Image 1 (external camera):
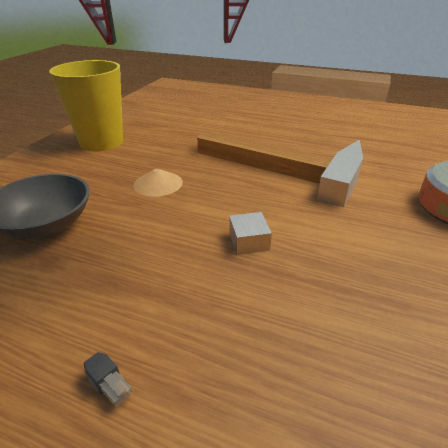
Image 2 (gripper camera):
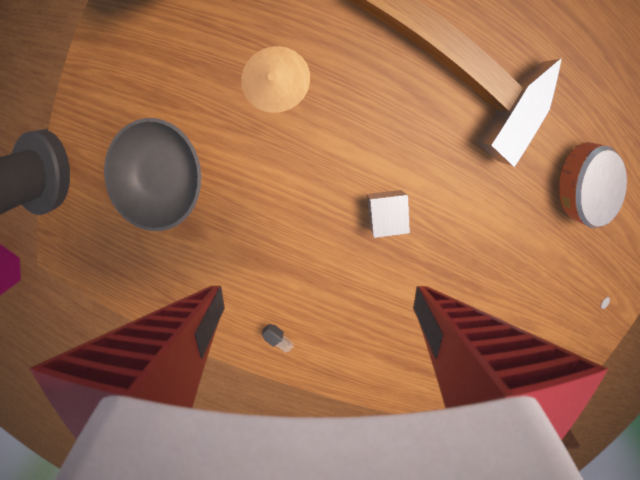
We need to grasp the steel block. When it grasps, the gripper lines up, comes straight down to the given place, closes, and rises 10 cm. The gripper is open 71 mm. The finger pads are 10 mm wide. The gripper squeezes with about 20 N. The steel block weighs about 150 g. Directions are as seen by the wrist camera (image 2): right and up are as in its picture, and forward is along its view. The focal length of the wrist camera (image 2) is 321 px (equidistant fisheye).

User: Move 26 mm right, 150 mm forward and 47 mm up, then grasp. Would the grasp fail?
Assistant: Yes

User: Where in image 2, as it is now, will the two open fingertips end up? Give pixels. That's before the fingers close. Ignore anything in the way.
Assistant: [308, 209] and [392, 209]

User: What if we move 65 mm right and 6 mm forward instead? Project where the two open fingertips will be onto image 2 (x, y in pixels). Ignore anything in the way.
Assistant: [396, 295] and [542, 287]

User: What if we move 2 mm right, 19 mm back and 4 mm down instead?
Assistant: [212, 318] and [436, 318]
